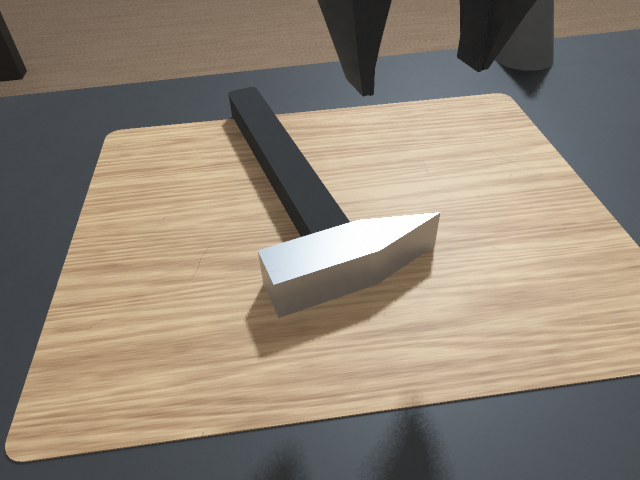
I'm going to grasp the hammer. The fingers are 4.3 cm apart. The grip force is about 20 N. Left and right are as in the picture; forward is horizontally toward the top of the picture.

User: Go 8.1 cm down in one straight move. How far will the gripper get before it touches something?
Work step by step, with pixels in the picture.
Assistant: Path of the gripper's tip: (417, 75) to (401, 232)
Height above the table: 9.8 cm to 1.7 cm
After 7.5 cm, a finger hits the hammer at (363, 245).
Answer: About 7.5 cm
